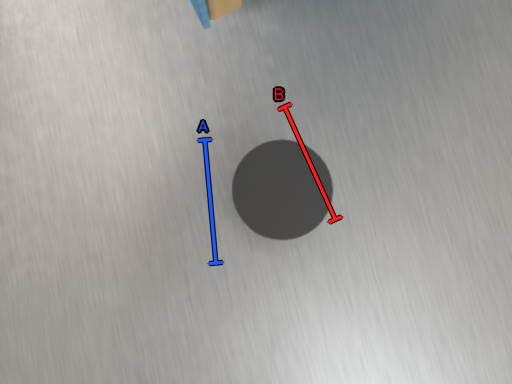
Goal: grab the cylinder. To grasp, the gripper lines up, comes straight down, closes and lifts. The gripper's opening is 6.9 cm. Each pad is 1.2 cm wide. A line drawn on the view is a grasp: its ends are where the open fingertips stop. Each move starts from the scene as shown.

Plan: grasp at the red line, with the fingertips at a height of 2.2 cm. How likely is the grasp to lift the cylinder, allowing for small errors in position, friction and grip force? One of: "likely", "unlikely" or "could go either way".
unlikely

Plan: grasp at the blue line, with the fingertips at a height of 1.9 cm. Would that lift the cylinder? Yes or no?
No

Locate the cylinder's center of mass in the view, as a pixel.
(278, 195)
